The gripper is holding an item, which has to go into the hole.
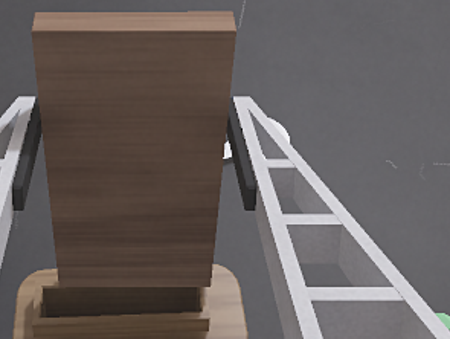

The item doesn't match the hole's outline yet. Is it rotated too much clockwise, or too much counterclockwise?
It's rotated too much clockwise.

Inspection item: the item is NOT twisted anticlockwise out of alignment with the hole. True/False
True

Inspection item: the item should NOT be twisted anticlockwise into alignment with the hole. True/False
False

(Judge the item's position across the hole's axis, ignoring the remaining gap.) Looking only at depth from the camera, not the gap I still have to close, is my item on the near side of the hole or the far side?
It's on the far side.

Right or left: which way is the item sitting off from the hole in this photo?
right
